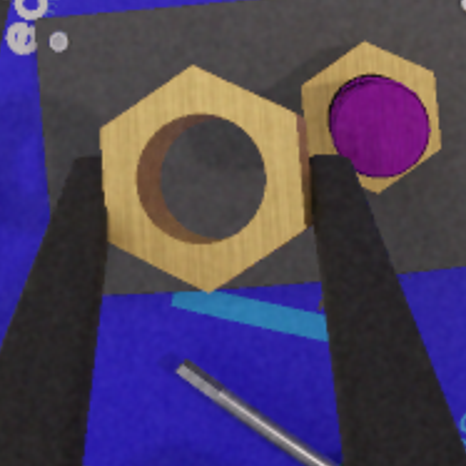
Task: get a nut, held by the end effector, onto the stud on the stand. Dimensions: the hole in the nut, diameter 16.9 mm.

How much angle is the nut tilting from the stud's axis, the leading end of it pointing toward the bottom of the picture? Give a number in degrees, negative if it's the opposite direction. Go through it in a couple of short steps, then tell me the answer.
Leading end at (219, 179)
10 mm back along its center line: (205, 179)
If it were straight, that would be at (211, 187)
The difference has a component of 8.0 px toward the top of the picture
At about 7.51 px/mm, that's 8.0 / 7.51 = 1.1 mm
Its back end leans asin(1.1 / 10) = 6° that way, so its leading end points toward the bottom of the picture
Answer: 6
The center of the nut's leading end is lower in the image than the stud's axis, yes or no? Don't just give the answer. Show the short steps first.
Leading end at (219, 179), stud at (381, 130)
Gap along the axis ≈ 18.0 mm
Pushed straight on, it lands at (230, 166)
Its miss has a component of 36.1 px toward the bottom of the picture
Scale that way ≈ 6.34 px/mm
Offset = 36.1 / 6.34 = 5.7 mm
Answer: Yes
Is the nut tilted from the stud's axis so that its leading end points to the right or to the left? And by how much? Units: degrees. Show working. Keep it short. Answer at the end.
Leading end at (219, 179)
10 mm back along its center line: (205, 179)
If it were straight, that would be at (211, 187)
The difference has a component of 5.8 px to the left
At about 7.62 px/mm, that's 5.8 / 7.62 = 0.8 mm
Its back end leans asin(0.8 / 10) = 5° that way, so its leading end points to the right
Answer: Right, 5°
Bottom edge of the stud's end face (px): (381, 175)
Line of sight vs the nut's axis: 10°
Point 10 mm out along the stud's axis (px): (384, 134)
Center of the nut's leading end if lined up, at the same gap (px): (388, 138)
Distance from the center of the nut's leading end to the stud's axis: 24.2 mm
